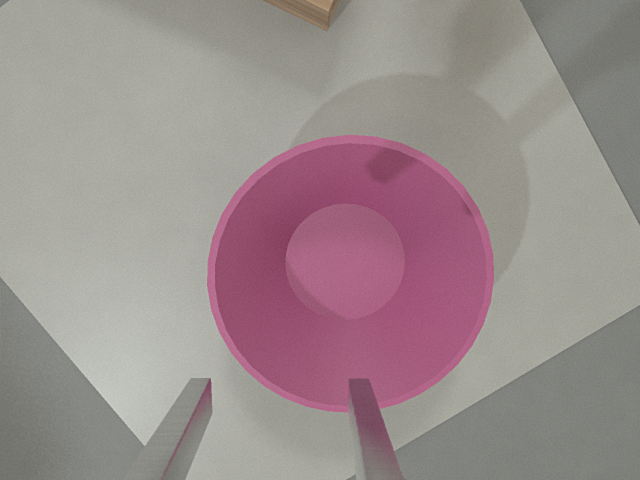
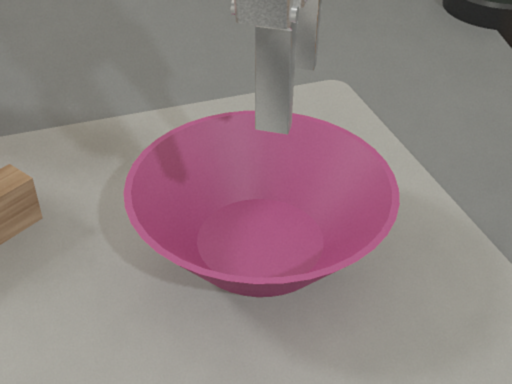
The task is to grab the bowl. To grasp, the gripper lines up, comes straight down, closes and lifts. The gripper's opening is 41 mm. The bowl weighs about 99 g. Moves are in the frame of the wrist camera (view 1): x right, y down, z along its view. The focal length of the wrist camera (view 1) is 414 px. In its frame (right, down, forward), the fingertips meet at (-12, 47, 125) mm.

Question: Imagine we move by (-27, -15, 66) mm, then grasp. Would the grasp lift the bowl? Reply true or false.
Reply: false

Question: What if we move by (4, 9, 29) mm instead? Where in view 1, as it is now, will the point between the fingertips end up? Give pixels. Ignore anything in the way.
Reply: (297, 392)

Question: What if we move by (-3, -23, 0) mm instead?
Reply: (270, 320)

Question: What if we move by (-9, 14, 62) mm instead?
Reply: (272, 374)

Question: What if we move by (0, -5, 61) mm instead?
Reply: (293, 333)

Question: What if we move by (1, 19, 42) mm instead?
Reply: (291, 404)

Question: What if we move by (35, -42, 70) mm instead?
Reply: (369, 250)
